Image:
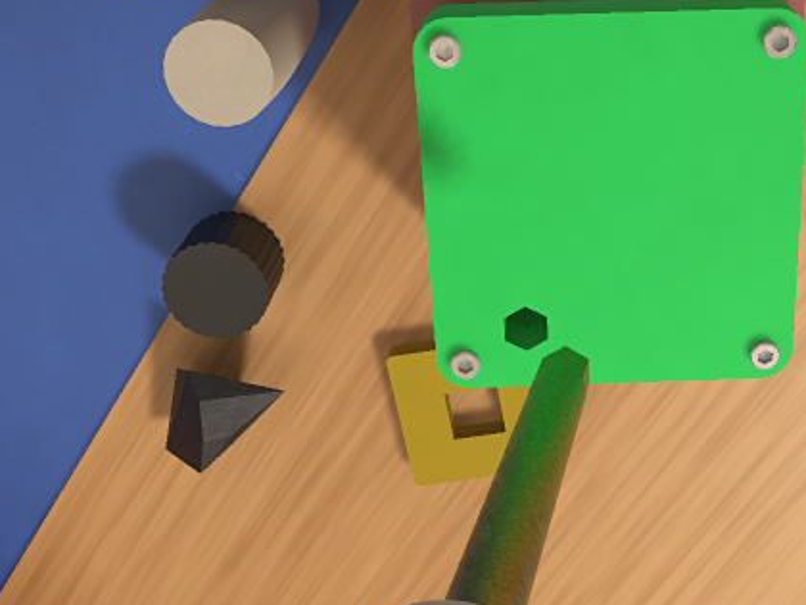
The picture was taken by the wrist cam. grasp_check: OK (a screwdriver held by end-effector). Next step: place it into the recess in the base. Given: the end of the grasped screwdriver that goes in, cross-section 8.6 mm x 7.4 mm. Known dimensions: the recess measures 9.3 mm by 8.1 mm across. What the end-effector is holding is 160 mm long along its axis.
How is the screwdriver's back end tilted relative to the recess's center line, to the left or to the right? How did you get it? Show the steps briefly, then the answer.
Tip at [566, 369]
50 mm back along its center line: [517, 513]
If it were straight, that would be at [575, 559]
The difference has a component of 57.5 px to the left
At about 8.1 px/mm, that's 57.5 / 8.1 = 7.1 mm
Its back end leans asin(7.1 / 50) = 8° that way, so its tip points to the right
So: left

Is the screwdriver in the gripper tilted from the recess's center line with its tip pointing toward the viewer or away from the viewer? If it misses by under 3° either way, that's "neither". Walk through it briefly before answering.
Tip at [566, 369]
50 mm back along its center line: [517, 513]
If it were straight, that would be at [575, 559]
The difference has a component of 42.2 px toward the viewer
At about 6.73 px/mm, that's 42.2 / 6.73 = 6.3 mm
Its back end leans asin(6.3 / 50) = 7° that way, so its tip points away from the viewer
So: away

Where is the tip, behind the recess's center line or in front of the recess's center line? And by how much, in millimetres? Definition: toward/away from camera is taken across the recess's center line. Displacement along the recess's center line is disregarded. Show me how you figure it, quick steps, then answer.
Tip at [566, 369], recess at [525, 328]
Gap along the axis ≈ 31.5 mm
Pushed straight in, it lands at [562, 289]
Its miss has a component of 38.7 px toward the viewer
Scale that way ≈ 4.87 px/mm
Offset = 38.7 / 4.87 = 7.9 mm
So: in front, 7.9 mm

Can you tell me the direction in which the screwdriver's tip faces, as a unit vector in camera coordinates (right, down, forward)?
[0.12, -0.29, 0.95]
